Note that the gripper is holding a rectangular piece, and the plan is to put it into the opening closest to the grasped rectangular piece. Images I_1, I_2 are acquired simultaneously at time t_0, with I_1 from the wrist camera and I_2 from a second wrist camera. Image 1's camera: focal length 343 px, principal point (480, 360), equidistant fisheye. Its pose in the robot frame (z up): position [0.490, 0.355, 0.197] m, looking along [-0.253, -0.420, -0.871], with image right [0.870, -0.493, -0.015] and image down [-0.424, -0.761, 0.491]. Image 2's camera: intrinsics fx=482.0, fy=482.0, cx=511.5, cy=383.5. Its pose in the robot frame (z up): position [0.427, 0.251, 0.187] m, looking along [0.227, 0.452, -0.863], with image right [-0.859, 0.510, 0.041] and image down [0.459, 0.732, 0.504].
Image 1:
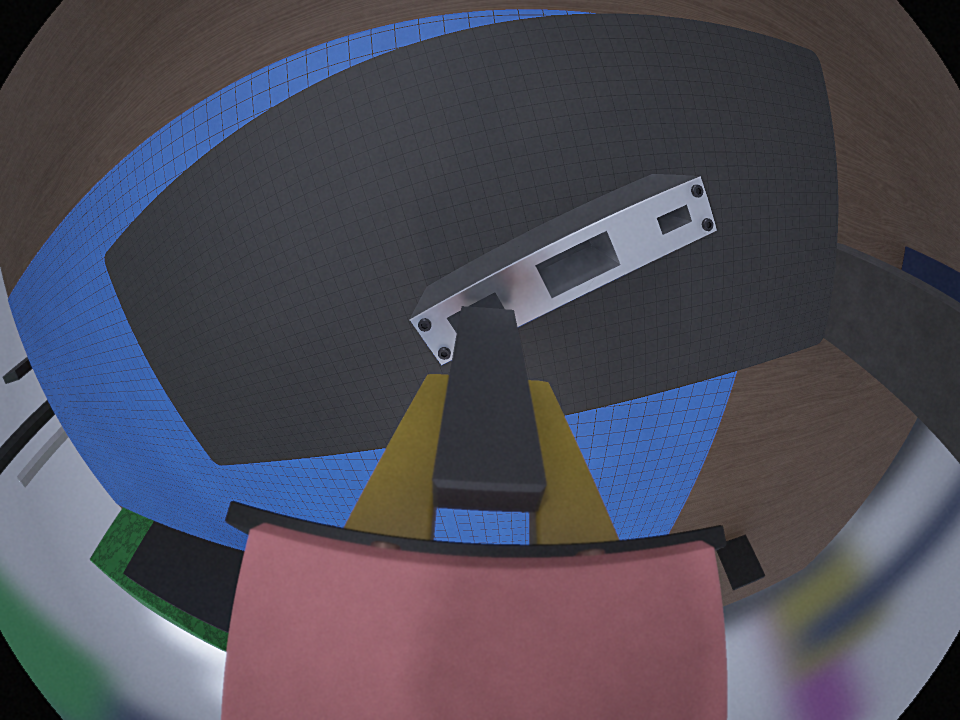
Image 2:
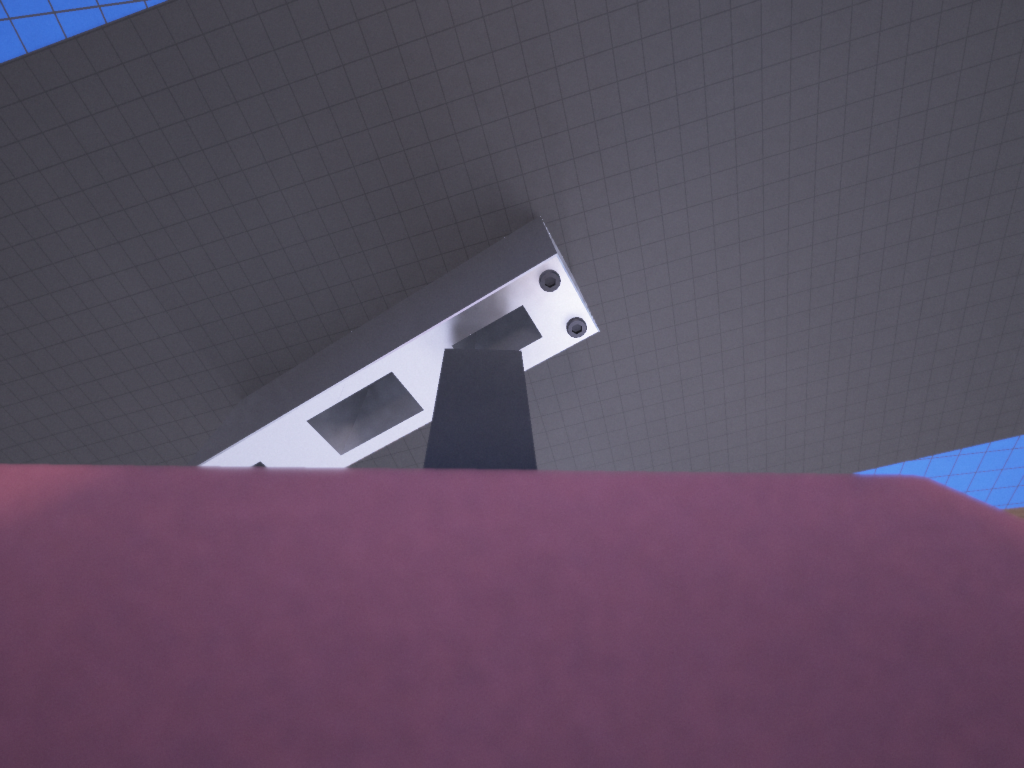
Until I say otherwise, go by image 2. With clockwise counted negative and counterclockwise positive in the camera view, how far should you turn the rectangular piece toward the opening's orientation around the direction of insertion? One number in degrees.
+33.6°
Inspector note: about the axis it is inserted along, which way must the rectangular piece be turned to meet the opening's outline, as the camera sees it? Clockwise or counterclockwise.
counterclockwise
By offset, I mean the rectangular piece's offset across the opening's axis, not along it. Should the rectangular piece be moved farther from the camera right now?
No
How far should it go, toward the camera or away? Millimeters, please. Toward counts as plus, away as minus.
+3.0 mm
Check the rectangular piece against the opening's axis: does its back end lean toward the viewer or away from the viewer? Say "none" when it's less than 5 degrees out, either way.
none
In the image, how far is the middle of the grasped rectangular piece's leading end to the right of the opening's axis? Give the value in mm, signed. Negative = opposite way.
-4.3
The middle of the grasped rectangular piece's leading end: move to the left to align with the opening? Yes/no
no
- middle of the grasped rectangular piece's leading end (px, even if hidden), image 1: (486, 316)
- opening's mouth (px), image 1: (477, 316)
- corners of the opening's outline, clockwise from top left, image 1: (446, 318), (495, 292), (508, 314), (460, 339)
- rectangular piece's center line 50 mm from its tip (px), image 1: (487, 380)
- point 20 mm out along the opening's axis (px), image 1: (475, 335)
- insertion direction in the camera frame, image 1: [0.01, -0.49, 0.87]
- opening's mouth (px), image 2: (497, 341)
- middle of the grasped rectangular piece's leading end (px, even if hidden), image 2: (483, 361)
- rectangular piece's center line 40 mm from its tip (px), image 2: (481, 444)
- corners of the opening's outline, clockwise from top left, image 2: (451, 345), (522, 304), (542, 337), (473, 375)
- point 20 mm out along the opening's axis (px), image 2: (498, 373)
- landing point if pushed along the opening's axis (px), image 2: (483, 350)
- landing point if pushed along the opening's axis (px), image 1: (486, 310)
